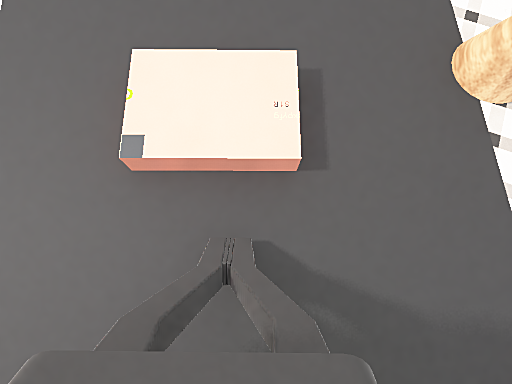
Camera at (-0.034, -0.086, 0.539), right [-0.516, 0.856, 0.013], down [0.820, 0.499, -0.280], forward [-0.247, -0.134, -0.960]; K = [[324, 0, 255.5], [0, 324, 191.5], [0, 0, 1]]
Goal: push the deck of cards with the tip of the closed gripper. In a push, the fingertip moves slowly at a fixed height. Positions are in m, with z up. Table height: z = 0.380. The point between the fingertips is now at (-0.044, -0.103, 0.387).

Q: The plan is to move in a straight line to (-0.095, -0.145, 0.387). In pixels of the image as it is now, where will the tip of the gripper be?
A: (215, 120)

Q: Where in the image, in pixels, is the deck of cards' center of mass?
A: (214, 110)

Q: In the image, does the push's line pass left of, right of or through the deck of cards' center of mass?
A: Through it

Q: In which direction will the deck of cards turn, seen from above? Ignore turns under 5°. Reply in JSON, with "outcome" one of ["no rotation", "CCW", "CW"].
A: {"outcome": "no rotation"}

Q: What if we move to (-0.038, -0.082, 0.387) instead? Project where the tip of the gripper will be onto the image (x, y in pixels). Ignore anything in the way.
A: (262, 281)

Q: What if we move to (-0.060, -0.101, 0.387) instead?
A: (251, 220)
